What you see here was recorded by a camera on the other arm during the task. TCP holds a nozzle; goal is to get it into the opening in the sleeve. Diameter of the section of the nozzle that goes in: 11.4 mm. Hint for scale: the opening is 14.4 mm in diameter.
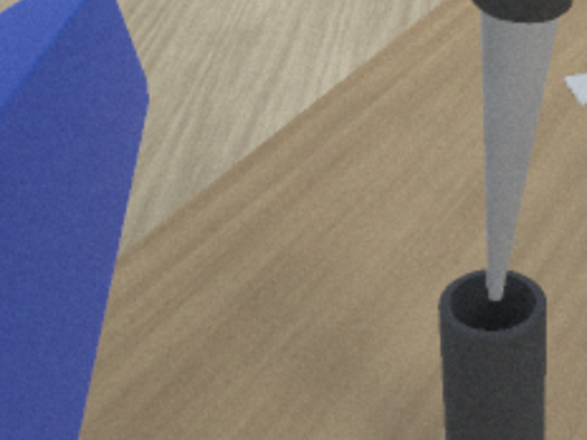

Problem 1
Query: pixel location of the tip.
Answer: [494, 296]

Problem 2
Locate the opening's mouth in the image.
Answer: [492, 301]

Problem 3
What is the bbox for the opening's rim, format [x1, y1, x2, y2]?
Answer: [449, 273, 535, 330]

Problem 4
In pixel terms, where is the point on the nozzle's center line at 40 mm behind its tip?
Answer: [514, 78]

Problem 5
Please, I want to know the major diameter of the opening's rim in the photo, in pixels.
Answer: 87 px

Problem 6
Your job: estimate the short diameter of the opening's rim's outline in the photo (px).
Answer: 57 px

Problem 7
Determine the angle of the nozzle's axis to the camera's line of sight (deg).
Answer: 52 degrees

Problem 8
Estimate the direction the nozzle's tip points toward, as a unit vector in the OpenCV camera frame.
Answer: [-0.09, 0.87, 0.48]

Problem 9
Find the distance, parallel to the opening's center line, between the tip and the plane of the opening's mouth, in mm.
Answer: 1.8 mm

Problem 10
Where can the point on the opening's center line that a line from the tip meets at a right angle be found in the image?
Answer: [492, 293]

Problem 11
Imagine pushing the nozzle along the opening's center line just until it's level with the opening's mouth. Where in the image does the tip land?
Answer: [495, 304]

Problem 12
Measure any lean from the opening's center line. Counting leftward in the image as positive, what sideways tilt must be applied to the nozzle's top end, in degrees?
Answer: 5°

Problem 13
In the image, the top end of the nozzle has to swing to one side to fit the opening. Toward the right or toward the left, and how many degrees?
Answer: Toward the left, 5°
